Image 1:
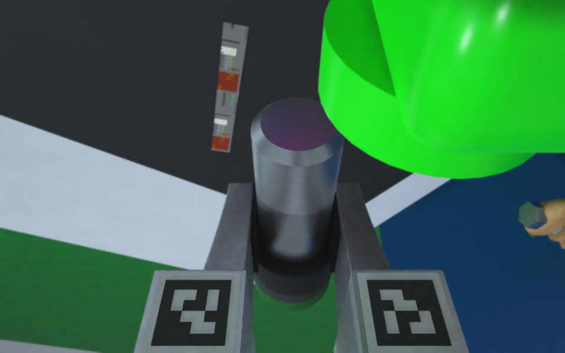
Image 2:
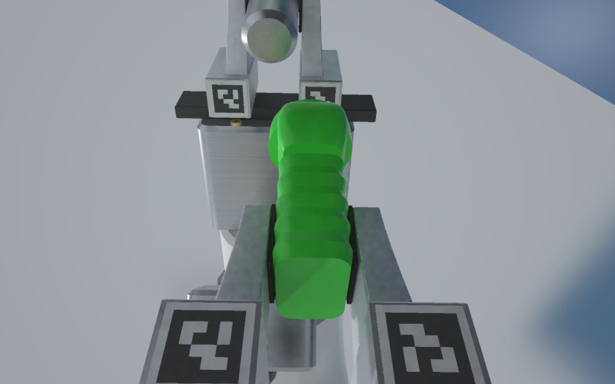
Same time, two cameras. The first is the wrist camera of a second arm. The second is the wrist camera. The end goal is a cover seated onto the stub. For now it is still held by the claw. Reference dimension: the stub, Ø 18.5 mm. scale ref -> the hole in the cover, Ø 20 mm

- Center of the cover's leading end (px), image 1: [429, 91]
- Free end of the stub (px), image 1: [298, 122]
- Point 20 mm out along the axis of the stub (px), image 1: [302, 28]
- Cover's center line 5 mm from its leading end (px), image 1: [442, 55]
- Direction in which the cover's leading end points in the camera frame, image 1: [0.00, 0.61, 0.79]
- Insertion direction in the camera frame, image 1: [0.00, 0.61, 0.79]
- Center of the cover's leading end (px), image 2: [310, 133]
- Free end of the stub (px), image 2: [269, 40]
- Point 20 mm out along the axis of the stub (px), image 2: [265, 70]
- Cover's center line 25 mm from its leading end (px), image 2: [310, 187]
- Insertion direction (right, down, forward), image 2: [0.00, -0.70, 0.72]
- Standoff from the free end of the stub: 24.2 mm
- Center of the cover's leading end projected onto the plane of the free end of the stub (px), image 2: [309, 92]
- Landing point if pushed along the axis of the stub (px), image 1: [386, 206]
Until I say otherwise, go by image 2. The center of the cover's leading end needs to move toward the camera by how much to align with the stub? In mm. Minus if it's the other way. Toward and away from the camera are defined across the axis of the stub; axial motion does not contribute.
18.5
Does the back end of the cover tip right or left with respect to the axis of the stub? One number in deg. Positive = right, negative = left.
0
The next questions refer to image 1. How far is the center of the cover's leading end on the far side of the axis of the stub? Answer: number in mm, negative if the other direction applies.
-15.9
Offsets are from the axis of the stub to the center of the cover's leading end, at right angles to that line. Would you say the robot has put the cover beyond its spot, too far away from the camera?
No
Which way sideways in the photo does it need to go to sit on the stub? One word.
left
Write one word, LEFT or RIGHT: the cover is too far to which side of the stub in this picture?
RIGHT
